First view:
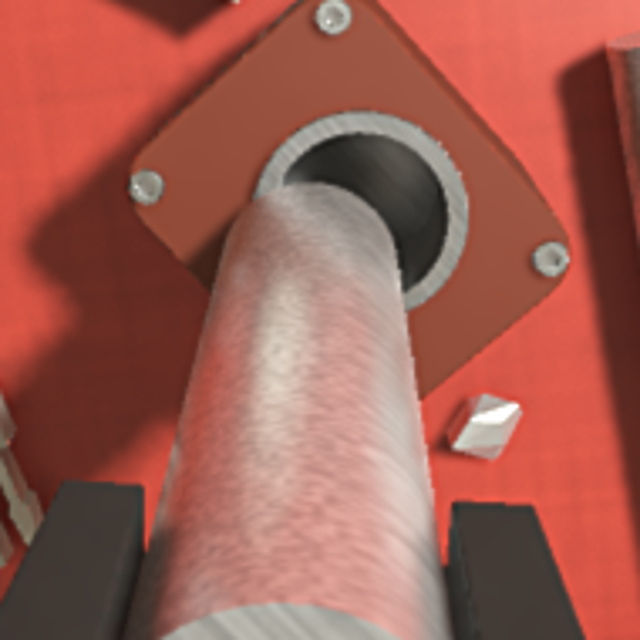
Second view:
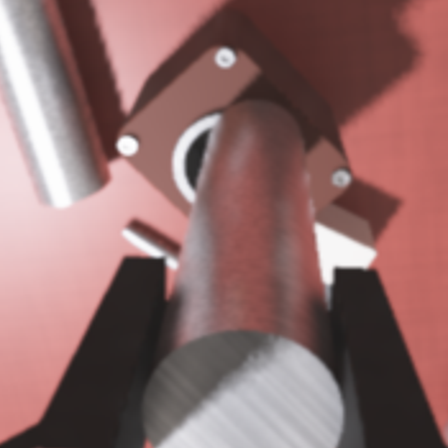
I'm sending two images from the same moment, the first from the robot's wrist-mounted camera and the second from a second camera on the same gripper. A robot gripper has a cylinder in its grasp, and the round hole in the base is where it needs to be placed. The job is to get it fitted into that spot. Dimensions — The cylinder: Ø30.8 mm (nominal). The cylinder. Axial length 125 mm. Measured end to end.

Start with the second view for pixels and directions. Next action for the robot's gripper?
Swing the cylinder's rear end 3° farther from the camera, pivoting on its leading end. Move the cylinder 9 mm left and 9 mm farther from the camera. Then push it straight in.
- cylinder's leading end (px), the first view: (309, 267)
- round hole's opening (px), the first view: (359, 219)
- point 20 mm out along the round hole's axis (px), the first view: (359, 249)
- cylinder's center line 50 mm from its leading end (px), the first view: (303, 385)
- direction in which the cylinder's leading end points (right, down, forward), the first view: [0.02, -0.28, 0.96]
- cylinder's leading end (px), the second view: (255, 144)
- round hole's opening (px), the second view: (229, 166)
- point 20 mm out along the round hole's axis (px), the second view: (227, 194)
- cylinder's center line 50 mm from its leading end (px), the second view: (252, 209)
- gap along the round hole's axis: 1 mm
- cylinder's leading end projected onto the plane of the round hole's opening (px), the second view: (255, 143)
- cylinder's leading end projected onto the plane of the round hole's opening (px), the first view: (309, 265)

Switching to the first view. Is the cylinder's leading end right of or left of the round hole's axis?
left

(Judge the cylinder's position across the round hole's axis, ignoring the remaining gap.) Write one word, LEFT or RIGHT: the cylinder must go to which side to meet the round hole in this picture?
RIGHT
